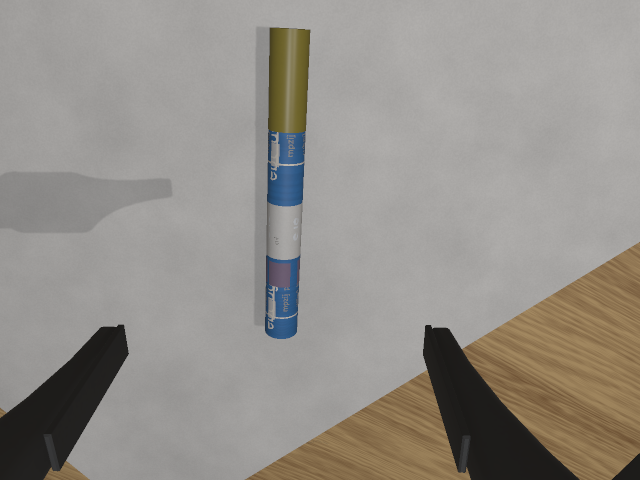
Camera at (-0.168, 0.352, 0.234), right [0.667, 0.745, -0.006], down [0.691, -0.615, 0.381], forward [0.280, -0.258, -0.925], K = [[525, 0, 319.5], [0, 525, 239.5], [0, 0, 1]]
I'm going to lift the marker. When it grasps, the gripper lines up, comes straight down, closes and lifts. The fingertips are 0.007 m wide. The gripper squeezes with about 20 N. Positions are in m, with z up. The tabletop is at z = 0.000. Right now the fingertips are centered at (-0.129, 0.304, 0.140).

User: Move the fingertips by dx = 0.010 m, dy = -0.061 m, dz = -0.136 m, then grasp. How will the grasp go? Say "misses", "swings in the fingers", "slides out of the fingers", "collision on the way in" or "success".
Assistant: collision on the way in

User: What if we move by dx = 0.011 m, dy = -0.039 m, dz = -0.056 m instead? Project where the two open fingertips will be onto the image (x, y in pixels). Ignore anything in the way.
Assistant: (133, 332) and (319, 333)

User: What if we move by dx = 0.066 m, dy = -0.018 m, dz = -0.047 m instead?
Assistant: (290, 415) and (475, 416)

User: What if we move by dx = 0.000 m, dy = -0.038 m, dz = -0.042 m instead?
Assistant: (93, 333) and (298, 333)

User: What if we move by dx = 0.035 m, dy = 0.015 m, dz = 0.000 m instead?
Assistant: (293, 400) and (575, 401)

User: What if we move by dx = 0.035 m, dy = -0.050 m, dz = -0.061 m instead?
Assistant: (168, 385) and (341, 386)

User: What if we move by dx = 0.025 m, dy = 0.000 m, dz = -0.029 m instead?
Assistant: (233, 336) and (460, 337)
